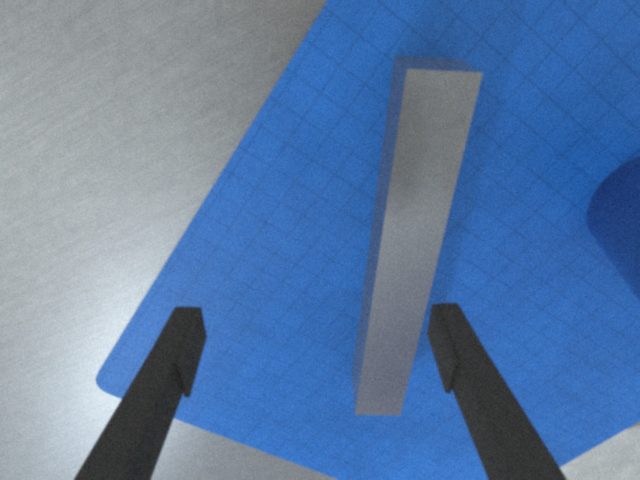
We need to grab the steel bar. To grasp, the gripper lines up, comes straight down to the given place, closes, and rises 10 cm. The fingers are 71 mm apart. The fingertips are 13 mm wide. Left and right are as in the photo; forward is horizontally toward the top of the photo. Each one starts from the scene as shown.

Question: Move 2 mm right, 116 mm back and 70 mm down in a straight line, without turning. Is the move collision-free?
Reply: No.

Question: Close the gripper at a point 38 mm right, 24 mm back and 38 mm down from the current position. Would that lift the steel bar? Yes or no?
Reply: No

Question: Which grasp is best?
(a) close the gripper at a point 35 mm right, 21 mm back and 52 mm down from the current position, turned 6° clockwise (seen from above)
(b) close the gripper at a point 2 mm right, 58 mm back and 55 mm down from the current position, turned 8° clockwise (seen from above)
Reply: (a)

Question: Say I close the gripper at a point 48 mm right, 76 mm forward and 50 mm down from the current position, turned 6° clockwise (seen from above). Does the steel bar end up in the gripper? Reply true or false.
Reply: false

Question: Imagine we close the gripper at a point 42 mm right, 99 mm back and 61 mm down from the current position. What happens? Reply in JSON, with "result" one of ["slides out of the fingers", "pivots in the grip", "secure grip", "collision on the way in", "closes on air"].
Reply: {"result": "pivots in the grip"}

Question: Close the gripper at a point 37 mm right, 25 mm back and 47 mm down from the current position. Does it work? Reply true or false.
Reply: true

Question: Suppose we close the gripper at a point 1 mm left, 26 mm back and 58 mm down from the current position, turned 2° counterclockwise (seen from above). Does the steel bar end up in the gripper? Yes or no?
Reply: No

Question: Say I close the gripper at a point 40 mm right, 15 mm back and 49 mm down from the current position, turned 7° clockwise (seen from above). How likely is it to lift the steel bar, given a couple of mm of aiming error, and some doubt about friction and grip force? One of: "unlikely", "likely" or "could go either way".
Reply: likely

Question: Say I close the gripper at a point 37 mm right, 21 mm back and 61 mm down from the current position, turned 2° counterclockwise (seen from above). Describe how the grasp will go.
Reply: It's held firmly, and lifts cleanly.
